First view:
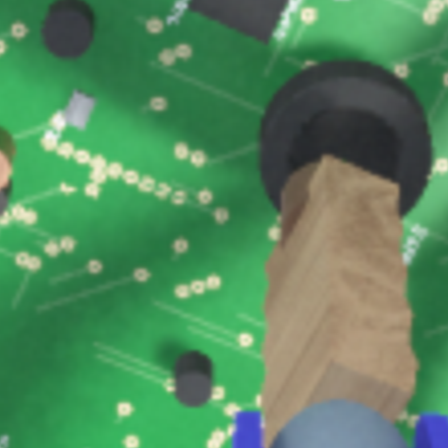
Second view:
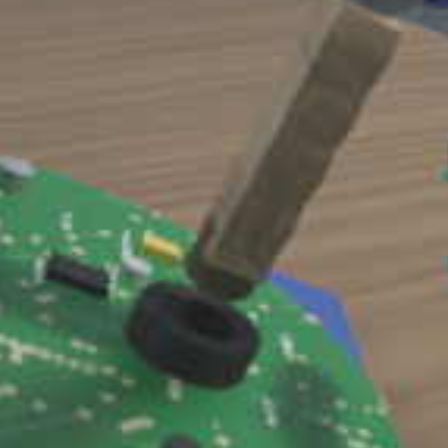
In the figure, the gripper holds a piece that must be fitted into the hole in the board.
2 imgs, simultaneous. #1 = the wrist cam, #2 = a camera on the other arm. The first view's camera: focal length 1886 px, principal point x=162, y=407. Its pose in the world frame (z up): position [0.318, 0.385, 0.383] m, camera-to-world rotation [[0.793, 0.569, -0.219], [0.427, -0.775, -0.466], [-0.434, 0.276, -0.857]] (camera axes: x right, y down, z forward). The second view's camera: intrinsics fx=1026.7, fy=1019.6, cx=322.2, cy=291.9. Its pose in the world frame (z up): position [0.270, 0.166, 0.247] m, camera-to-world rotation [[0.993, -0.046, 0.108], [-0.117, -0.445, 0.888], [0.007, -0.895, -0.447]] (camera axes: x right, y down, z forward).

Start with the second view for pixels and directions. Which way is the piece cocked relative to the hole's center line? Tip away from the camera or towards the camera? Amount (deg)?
5° away
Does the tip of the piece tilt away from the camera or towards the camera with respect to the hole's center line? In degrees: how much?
5° away
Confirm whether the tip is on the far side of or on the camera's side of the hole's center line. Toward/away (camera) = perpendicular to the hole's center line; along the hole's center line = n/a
Camera's side
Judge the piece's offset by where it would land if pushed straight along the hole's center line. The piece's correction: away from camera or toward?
Away from the camera.
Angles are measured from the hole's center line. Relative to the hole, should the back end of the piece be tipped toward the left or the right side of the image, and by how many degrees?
Toward the left side, 2 degrees
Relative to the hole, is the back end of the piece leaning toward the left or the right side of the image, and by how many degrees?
Toward the right side, 2 degrees
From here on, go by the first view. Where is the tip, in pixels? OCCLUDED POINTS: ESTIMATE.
x=330, y=202
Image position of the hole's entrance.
x=346, y=161
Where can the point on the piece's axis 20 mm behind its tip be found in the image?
x=332, y=289
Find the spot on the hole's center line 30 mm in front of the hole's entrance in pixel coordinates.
x=361, y=268
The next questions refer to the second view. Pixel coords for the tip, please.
x=217, y=279
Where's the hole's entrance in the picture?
x=202, y=315
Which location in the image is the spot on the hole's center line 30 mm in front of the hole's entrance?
x=284, y=152
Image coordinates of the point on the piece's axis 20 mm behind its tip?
x=274, y=172
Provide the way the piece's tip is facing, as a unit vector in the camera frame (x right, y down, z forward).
[-0.46, 0.78, 0.41]
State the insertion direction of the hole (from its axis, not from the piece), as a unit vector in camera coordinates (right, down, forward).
[-0.45, 0.83, 0.34]
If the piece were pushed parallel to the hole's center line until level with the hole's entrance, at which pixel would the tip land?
x=196, y=320
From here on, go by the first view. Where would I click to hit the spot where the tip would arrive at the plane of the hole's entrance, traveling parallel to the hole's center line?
x=327, y=176
